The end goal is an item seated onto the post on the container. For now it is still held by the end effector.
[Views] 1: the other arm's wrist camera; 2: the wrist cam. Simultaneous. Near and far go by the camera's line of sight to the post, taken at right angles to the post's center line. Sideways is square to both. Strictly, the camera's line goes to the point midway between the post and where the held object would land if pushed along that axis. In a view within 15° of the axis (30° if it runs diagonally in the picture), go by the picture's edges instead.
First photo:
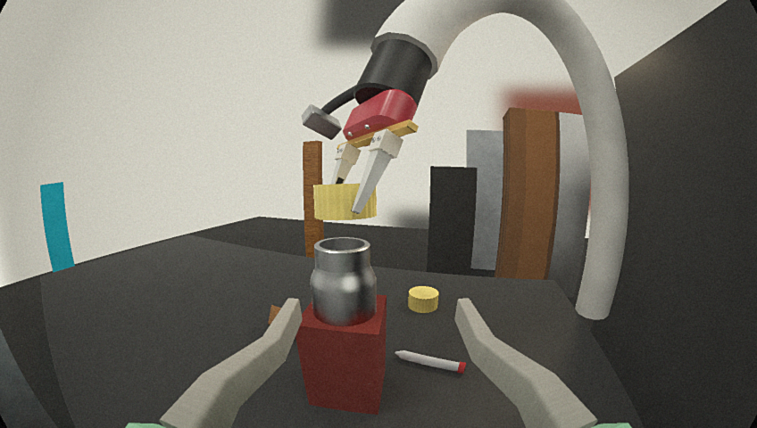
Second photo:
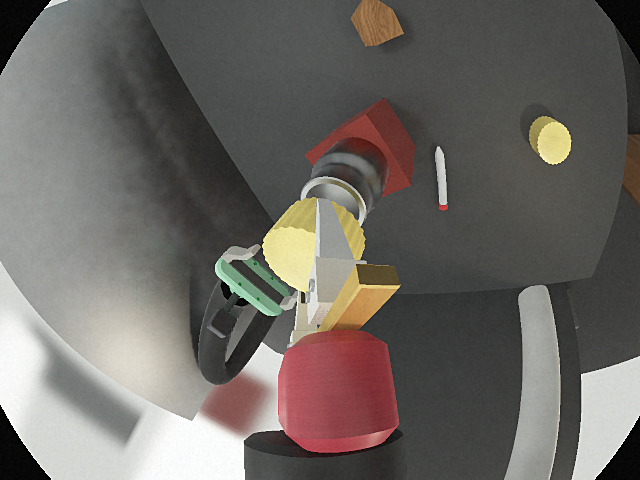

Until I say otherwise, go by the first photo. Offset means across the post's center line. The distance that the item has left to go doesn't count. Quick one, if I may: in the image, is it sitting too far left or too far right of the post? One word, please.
right

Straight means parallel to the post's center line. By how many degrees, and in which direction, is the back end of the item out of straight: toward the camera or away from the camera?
3°, away from the camera

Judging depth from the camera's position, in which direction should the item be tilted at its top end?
Toward the camera's position

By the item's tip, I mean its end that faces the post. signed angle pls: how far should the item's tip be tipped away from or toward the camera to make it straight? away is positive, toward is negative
+3°
